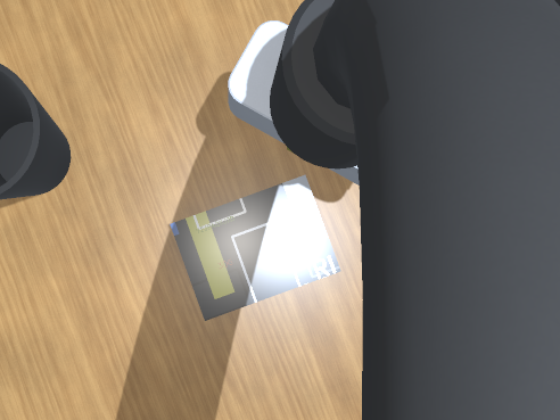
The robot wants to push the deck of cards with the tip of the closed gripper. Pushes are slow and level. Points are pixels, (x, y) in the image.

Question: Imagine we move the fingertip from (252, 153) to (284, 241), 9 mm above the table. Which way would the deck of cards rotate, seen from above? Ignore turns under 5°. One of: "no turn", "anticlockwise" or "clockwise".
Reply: clockwise
